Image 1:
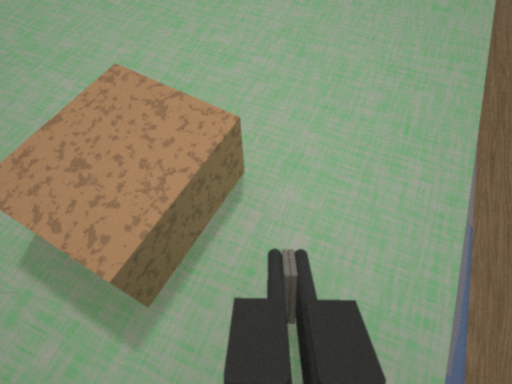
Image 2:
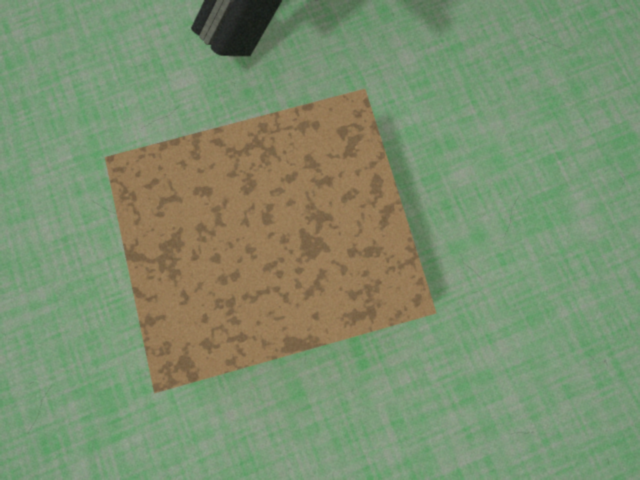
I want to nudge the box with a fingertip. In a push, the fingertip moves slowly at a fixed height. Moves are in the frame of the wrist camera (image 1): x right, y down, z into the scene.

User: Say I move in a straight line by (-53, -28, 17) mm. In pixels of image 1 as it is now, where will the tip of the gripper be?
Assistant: (173, 205)

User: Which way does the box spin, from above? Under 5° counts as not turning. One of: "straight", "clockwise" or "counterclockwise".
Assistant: straight
